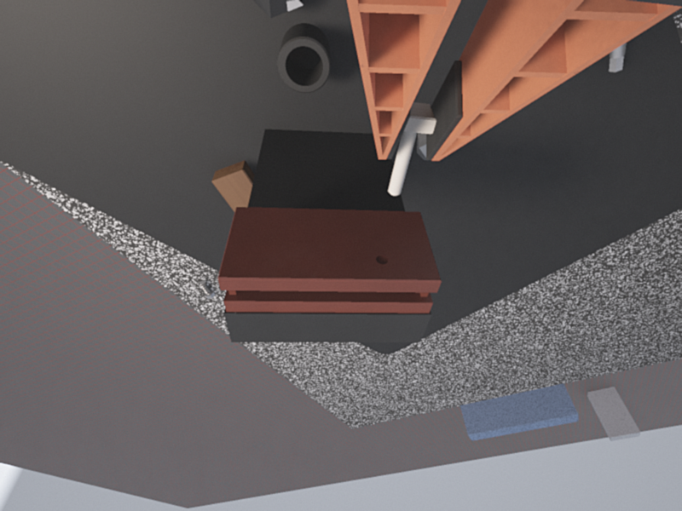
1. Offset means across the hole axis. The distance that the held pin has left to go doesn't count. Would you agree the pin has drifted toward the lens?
No

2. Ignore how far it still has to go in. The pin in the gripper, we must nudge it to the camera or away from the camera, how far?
To the camera, 3 mm.

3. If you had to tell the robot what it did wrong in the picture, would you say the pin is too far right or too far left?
I'd say it's too far left.

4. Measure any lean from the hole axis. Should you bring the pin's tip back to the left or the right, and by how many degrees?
The right, 3°

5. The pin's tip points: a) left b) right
a
